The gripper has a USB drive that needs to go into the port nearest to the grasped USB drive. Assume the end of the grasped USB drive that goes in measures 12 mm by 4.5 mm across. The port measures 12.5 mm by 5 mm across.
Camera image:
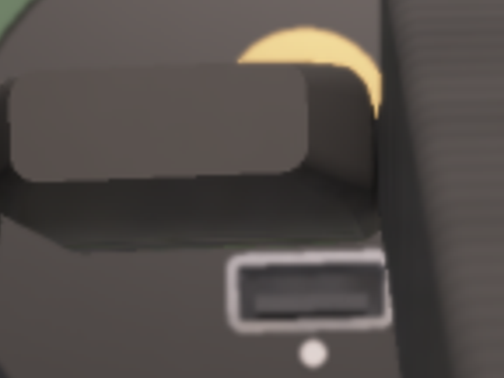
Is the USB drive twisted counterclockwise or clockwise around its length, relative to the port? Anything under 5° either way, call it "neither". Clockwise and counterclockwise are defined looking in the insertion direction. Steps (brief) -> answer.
Across its tip, its midline runs from x=148, y=216 to x=339, y=208
Matched to the port, that would run from x=148, y=216 to x=339, y=208
So it's rolled about 0°
Answer: neither
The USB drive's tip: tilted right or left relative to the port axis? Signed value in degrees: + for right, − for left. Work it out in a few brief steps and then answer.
Tip at x=243, y=212
30 mm back along its center line: x=169, y=132
If it were straight, that would be at x=225, y=131
The difference has a component of 56.3 px left
At about 21.22 px/mm, that's 56.3 / 21.22 = 2.7 mm
Its upper end leans asin(2.7 / 30) = 5° that way, so its tip points right
Answer: +5
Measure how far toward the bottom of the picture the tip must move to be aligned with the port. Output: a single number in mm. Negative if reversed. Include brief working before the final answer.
Tip at x=243, y=212, port at x=311, y=291
Gap along the axis ≈ 44.0 mm
Pushed straight in, it lands at x=259, y=279
Its miss has a component of 11.2 px toward the top of the picture
Scale that way ≈ 11.77 px/mm
Offset = 11.2 / 11.77 = 1.0 mm
Answer: +1.0
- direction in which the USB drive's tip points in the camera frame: [0.01, 0.07, 1.00]
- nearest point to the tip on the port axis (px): x=314, y=228
